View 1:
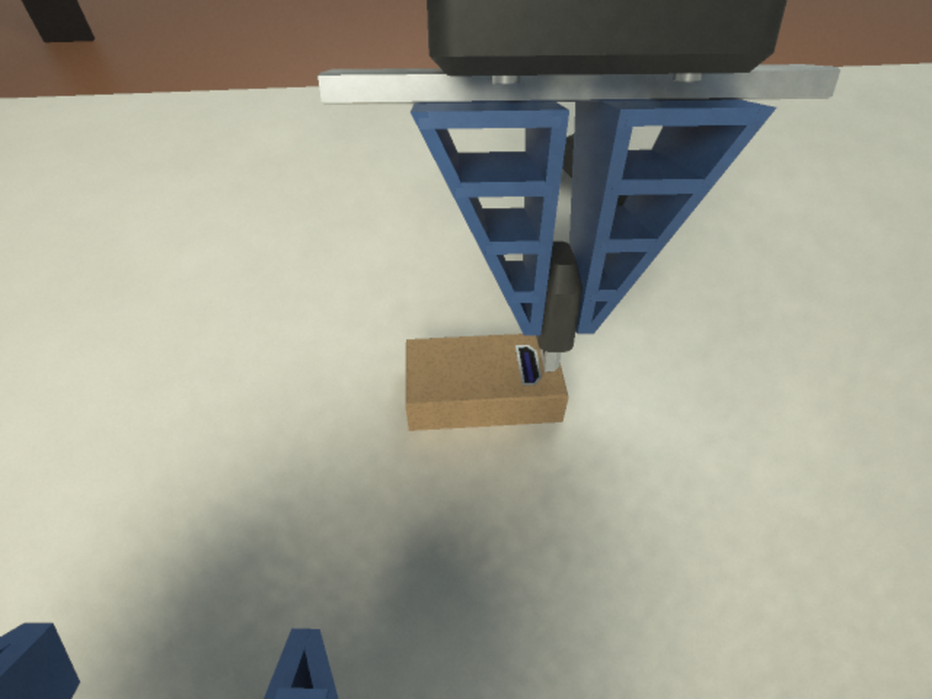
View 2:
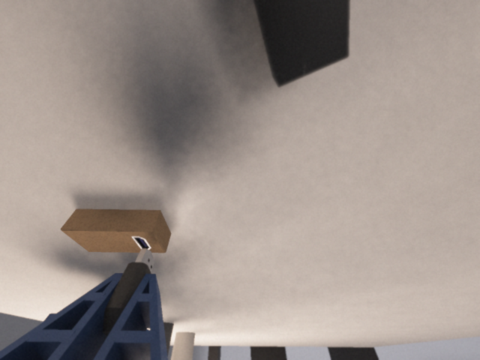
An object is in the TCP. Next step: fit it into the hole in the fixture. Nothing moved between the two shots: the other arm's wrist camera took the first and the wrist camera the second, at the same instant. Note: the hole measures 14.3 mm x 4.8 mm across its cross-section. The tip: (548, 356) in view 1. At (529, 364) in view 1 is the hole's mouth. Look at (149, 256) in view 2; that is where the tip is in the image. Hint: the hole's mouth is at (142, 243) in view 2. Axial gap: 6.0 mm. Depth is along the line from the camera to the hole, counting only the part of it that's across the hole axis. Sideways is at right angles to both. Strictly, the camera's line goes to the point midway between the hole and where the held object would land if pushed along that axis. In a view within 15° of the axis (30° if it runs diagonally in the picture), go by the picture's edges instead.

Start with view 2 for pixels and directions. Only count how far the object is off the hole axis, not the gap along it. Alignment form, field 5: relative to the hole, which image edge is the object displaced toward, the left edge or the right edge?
Right edge

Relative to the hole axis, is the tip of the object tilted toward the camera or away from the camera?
away

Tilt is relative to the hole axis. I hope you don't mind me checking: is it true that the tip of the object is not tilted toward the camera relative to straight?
Yes

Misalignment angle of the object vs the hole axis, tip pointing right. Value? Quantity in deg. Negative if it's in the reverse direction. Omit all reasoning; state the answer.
4
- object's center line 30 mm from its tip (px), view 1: (559, 266)
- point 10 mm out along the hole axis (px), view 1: (532, 342)
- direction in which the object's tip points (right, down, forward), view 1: [0.01, 0.78, 0.62]
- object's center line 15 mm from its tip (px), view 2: (136, 285)
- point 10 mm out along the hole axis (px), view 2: (135, 261)
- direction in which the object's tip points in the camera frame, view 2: [0.00, -0.57, 0.82]
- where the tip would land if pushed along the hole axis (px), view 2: (152, 245)
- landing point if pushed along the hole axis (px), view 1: (546, 369)

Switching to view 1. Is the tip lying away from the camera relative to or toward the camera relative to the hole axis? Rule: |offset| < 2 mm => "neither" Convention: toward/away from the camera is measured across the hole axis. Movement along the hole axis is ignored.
neither

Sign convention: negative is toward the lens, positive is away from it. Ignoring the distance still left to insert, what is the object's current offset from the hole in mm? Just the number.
-0.9
